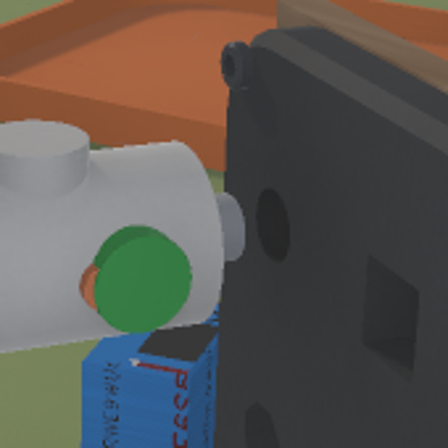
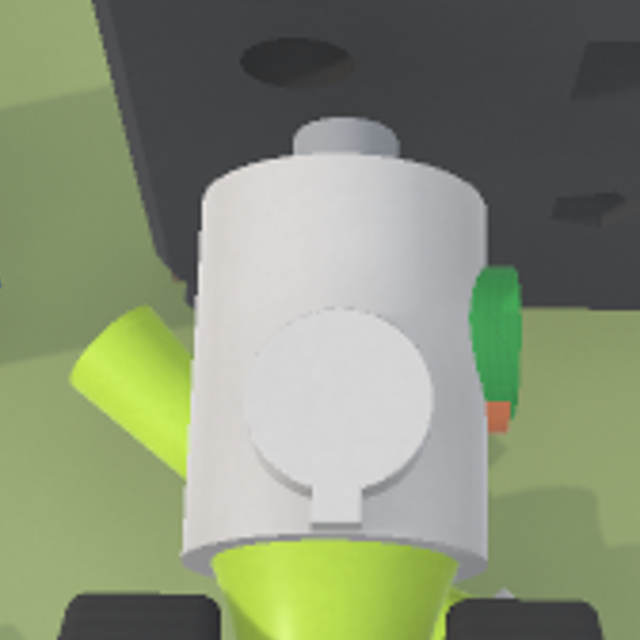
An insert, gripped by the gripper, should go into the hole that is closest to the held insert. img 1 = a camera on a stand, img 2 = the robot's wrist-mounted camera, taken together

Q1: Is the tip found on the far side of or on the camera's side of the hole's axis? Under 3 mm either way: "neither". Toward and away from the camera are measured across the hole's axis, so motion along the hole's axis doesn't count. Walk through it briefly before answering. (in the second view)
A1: The second view: tip at x=345, y=138, hole at x=297, y=64
The first view: tip at x=231, y=226, hole at x=272, y=225
Let g be the gap along the axis, d the offset away from the second view's camera, and s the offset to the right in the second view
s ≈ 3.8 mm
In the second view it looks 5.3 mm out along the axis: 0.9 g + 0.45 d - 0.01 s = 5.3
In the first view it looks -0.5 mm across the axis (down is positive): 0.91 d + 0.42 s = -0.5
Solving: g = 7.1 mm, d = -2.3 mm
Final answer: neither
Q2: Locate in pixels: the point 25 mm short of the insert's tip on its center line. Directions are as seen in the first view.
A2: x=20, y=254
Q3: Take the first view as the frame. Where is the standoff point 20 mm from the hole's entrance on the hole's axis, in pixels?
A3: x=112, y=246
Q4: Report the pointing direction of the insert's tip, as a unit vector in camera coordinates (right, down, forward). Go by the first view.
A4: [0.95, -0.10, 0.31]
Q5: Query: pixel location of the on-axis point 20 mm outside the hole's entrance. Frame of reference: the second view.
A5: x=288, y=312
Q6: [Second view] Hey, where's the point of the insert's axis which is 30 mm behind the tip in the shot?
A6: x=335, y=545
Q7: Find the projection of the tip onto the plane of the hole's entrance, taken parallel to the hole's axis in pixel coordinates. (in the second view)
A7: x=348, y=51
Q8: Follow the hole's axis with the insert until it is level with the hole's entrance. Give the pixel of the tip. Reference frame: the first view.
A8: x=288, y=218
